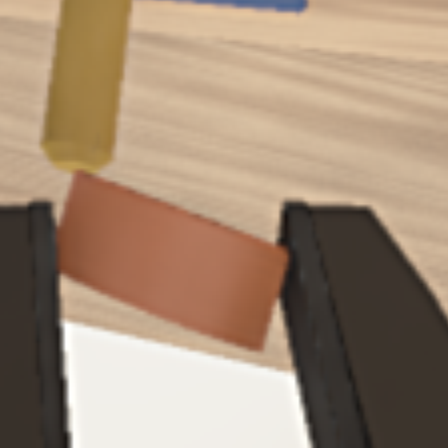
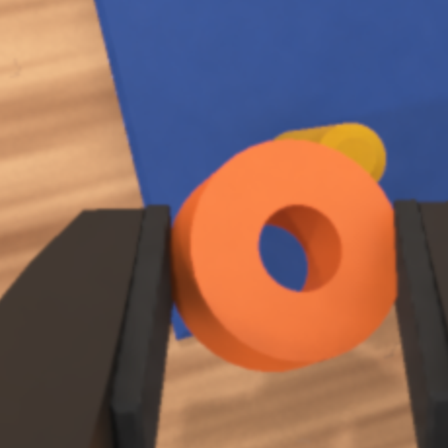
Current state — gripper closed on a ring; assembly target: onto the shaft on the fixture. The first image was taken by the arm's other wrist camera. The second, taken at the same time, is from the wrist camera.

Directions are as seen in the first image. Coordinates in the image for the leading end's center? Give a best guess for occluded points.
[181, 208]
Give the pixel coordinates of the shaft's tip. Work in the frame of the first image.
[74, 168]
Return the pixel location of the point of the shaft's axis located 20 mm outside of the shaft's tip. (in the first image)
[45, 391]
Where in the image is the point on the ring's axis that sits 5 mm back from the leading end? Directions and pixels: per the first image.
[164, 264]
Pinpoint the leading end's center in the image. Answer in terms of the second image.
[268, 265]
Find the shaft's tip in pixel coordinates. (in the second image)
[354, 159]
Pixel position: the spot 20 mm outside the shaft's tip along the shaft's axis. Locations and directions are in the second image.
[410, 157]
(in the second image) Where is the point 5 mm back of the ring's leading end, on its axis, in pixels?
[286, 255]
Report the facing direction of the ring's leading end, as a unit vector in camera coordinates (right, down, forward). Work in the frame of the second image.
[-0.41, 0.27, 0.87]
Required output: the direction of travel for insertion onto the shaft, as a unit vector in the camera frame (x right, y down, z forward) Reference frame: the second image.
[-0.27, 0.02, 0.96]
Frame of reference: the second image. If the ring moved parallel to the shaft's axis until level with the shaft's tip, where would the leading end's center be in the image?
[261, 262]
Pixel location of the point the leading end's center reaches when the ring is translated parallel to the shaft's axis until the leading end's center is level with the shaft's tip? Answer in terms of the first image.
[185, 160]
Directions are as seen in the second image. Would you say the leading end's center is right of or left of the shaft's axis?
left
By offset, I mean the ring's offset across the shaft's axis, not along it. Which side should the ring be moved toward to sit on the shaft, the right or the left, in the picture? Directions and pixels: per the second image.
right
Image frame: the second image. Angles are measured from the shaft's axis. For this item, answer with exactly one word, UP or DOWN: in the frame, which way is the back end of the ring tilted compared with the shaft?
UP
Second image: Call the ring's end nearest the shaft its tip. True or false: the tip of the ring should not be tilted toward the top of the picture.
False
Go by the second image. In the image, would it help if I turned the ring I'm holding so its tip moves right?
Yes
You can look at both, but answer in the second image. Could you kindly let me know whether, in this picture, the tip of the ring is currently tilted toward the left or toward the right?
The tip is tilted toward the left.
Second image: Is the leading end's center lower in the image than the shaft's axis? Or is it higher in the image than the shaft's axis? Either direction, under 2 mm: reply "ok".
lower
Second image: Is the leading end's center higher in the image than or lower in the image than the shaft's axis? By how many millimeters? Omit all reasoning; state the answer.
lower, 10.3 mm
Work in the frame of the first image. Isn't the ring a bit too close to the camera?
Yes
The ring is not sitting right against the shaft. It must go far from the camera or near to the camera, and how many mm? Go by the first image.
Far from the camera, by 9.4 mm.
